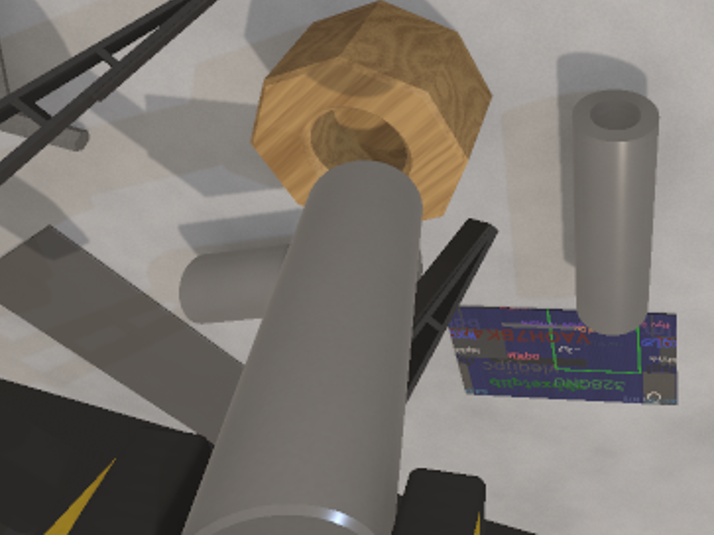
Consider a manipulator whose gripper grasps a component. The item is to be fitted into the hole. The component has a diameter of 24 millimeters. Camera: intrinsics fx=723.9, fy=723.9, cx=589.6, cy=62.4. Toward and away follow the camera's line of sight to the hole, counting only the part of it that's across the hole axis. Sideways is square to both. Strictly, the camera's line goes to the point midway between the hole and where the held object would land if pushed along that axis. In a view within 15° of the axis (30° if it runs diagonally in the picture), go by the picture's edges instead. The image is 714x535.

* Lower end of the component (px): (365, 210)
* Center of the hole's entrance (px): (355, 152)
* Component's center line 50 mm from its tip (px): (325, 388)
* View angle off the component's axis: 32°
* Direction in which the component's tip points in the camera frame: [-0.17, -0.35, 0.92]
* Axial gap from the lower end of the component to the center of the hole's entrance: 32 mm
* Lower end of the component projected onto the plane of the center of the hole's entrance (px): (411, 119)
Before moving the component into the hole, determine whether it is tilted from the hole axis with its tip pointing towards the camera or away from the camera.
Away
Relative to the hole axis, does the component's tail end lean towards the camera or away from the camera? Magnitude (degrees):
Towards, 18°
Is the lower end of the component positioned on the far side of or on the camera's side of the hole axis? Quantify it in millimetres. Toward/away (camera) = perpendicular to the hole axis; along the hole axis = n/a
Camera's side, 19 mm
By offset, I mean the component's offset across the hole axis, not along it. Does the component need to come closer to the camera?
No.
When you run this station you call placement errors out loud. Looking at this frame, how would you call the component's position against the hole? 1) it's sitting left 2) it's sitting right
2
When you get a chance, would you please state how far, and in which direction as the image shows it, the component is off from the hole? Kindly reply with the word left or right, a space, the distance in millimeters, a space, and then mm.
right 8 mm
